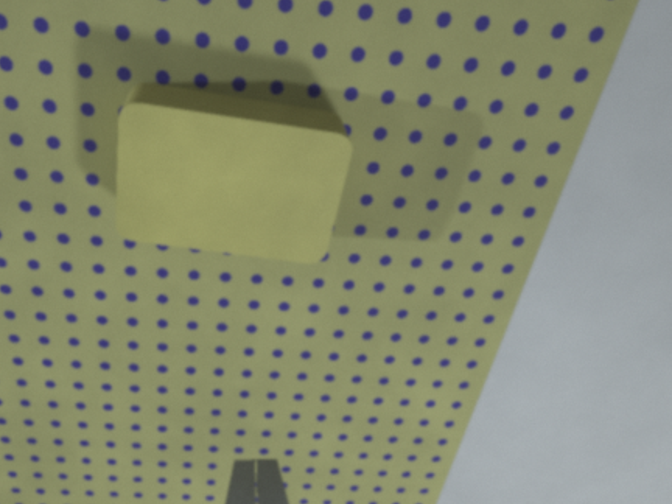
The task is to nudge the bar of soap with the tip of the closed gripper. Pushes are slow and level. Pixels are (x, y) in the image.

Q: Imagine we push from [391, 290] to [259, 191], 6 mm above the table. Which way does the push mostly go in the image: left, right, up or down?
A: left

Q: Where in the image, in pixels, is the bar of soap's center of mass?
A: [230, 176]

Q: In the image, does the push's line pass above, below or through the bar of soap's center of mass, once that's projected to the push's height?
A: Through it

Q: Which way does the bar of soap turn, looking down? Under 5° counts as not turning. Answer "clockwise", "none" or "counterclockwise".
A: none
